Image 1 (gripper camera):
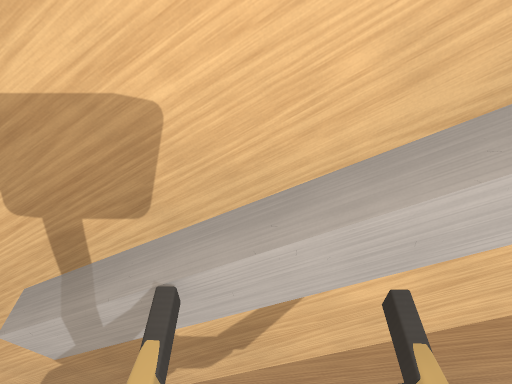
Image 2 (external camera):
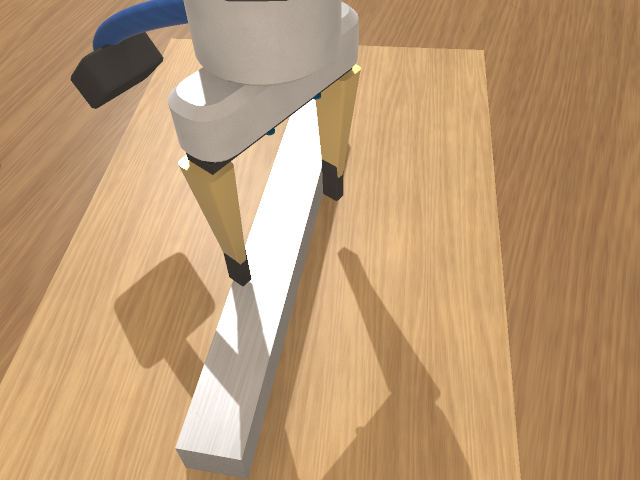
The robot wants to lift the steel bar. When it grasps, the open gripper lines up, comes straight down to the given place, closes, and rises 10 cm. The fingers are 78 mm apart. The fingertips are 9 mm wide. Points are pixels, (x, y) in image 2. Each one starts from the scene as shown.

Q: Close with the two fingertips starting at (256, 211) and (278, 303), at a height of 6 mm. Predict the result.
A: A finger hits the steel bar on the way in.

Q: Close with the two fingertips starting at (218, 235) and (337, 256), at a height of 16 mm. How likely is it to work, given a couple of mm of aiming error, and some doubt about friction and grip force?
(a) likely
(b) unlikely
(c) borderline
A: c
